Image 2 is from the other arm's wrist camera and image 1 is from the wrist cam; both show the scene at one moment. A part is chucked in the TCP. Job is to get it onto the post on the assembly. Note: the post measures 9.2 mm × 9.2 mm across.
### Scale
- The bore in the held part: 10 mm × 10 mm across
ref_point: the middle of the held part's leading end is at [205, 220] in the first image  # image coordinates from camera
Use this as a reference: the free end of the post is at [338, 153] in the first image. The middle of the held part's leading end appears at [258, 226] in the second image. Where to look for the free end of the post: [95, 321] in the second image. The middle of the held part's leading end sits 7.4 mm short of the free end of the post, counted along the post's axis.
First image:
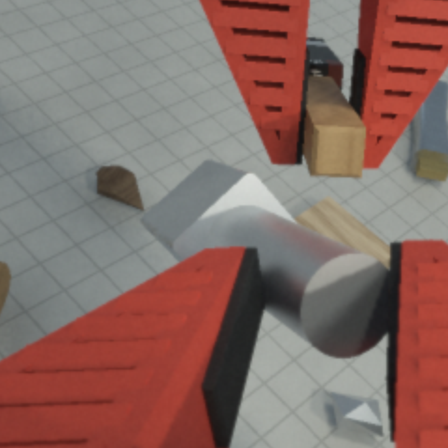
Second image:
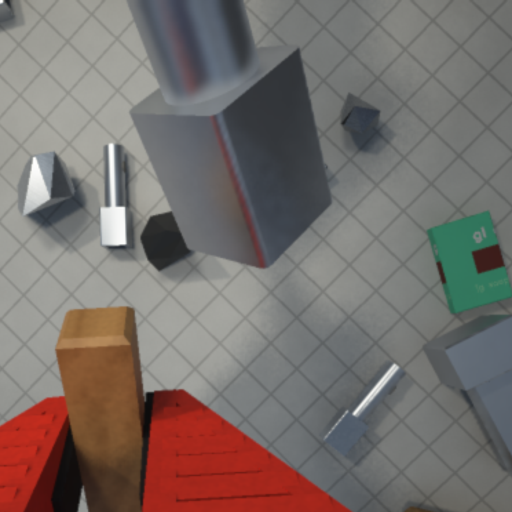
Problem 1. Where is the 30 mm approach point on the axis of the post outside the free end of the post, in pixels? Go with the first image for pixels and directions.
[364, 208]

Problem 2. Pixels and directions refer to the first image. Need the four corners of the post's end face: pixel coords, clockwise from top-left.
[318, 131], [361, 133], [358, 174], [315, 172]

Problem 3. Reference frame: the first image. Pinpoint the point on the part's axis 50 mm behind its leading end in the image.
[334, 296]

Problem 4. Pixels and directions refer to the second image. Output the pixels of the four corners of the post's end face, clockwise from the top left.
[70, 309], [126, 306], [123, 335], [62, 339]

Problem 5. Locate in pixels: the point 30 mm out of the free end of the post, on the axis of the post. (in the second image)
[55, 60]

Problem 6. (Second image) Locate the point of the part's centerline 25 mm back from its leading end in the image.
[196, 36]

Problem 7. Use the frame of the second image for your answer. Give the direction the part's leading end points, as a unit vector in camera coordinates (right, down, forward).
[0.35, 0.68, 0.64]

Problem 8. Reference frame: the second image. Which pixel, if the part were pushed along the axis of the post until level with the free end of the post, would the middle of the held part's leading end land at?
[257, 275]

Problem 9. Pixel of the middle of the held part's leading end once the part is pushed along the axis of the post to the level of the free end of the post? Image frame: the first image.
[206, 206]

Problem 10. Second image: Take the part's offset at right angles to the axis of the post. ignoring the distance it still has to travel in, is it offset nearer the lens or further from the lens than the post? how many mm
further from the lens, 10.5 mm

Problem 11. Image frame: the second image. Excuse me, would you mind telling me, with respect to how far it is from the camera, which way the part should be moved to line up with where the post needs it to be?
Nearer the camera

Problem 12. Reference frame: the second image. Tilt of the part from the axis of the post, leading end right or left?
right

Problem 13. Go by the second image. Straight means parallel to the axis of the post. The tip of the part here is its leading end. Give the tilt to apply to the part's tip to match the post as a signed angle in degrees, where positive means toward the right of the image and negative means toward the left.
-17.7°

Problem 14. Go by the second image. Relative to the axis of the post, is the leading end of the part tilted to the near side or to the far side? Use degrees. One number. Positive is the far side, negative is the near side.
9.9

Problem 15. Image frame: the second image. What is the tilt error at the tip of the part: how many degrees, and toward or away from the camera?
9.9° away from the camera

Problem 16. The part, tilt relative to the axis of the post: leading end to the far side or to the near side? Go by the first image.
far side

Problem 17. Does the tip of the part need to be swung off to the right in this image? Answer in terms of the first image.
Yes.

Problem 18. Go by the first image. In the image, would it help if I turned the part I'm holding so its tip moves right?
Yes
